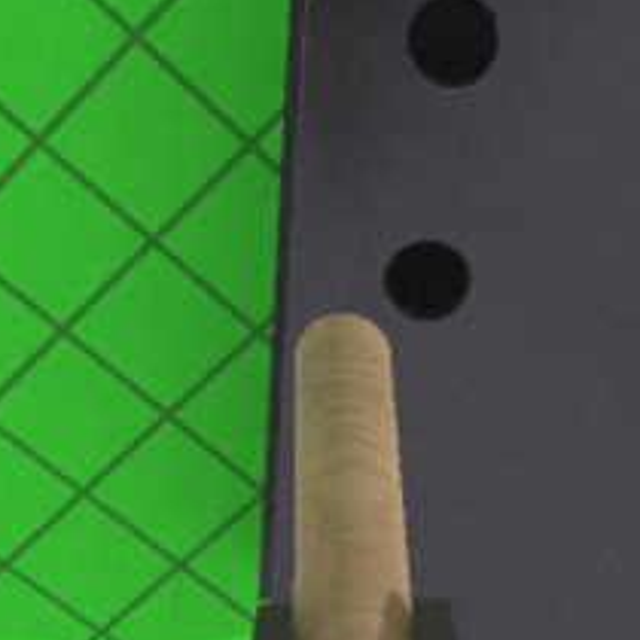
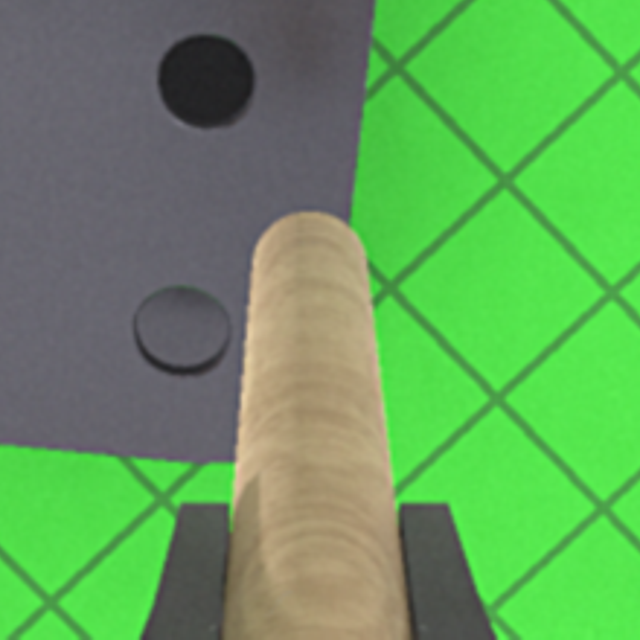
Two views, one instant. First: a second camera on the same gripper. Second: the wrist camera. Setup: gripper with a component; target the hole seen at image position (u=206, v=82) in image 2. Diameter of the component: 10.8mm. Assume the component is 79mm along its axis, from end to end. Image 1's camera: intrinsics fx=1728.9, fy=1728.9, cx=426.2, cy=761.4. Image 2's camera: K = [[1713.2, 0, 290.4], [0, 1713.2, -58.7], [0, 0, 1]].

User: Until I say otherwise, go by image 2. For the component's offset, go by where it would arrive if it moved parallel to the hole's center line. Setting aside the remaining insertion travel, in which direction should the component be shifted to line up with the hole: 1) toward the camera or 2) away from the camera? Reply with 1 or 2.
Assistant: 1
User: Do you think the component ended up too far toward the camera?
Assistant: No
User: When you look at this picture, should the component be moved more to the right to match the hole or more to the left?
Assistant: left
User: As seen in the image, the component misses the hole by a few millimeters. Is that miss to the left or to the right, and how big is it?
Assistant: To the right, 12.1 mm
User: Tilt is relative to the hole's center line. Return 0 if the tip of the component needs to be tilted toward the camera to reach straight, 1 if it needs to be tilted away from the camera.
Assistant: 0
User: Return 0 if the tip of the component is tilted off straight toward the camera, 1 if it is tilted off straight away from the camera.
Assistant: 1
